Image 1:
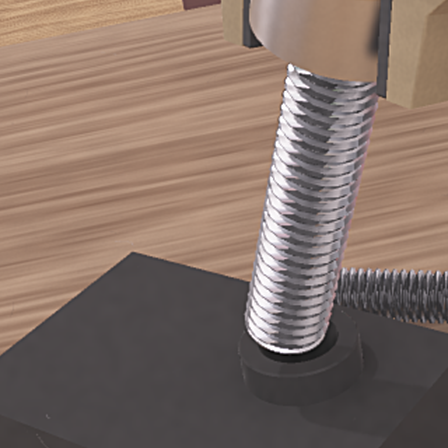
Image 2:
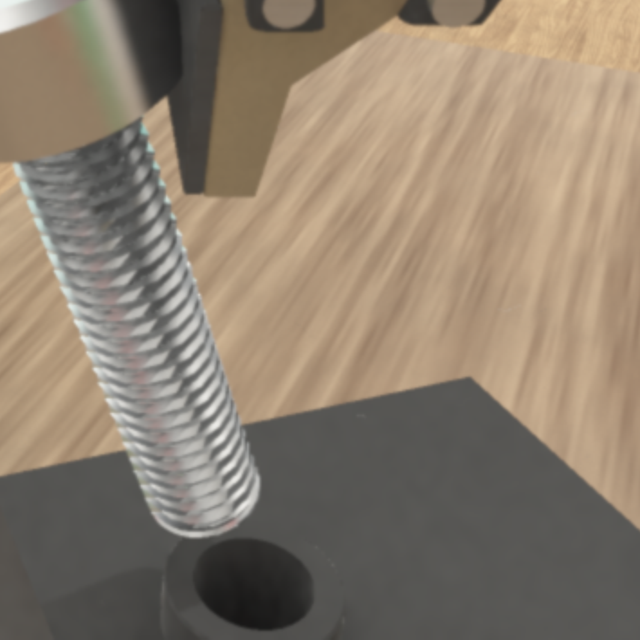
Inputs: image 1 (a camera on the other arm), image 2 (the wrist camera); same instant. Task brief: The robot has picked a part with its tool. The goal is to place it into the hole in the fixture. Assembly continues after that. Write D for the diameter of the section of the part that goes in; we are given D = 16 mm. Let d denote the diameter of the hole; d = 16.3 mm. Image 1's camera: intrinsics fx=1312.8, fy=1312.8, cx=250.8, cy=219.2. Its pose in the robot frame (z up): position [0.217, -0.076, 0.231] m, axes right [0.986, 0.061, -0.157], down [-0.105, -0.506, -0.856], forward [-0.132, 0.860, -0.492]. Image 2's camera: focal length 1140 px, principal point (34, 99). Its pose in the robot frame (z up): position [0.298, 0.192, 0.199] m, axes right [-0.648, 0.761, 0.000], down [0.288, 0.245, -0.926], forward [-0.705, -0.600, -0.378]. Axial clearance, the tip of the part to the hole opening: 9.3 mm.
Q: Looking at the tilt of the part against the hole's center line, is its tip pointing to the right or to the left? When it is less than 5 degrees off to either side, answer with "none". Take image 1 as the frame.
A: left

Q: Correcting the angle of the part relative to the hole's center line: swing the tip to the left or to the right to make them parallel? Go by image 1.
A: right

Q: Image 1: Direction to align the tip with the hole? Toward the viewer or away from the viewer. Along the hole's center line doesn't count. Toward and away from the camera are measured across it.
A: away

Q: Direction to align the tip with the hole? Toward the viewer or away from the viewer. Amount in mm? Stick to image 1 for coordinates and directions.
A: away, 8.7 mm

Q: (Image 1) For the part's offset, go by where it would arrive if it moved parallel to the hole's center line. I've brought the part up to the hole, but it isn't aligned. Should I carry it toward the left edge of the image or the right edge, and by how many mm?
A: The right edge, 2.1 mm

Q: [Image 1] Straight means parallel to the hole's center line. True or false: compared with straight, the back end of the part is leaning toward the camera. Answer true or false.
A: true

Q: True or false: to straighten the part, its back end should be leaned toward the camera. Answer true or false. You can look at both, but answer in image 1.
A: false

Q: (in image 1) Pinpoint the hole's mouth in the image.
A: (298, 338)

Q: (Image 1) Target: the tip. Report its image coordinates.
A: (285, 326)

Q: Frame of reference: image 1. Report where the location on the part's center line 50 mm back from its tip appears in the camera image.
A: (327, 115)

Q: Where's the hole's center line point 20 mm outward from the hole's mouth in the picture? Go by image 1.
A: (283, 253)

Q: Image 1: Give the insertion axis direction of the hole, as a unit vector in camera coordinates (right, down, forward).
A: [0.16, 0.86, 0.49]

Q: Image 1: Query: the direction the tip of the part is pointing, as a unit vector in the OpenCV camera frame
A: [-0.12, 0.75, 0.65]

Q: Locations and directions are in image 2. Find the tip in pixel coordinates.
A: (204, 493)

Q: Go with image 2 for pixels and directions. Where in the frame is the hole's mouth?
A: (253, 582)

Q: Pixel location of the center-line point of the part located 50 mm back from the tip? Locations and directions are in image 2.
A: (101, 206)

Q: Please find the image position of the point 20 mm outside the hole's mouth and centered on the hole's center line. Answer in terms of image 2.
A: (264, 463)

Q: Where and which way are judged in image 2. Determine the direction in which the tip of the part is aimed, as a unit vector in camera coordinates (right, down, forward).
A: [0.31, 0.83, 0.46]

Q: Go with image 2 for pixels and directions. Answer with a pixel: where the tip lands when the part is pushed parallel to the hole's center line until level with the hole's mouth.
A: (201, 546)

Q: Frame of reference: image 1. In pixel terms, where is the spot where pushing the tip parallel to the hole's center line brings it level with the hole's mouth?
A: (292, 365)

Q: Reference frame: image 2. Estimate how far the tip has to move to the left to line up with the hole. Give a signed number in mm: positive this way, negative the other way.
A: -7.5
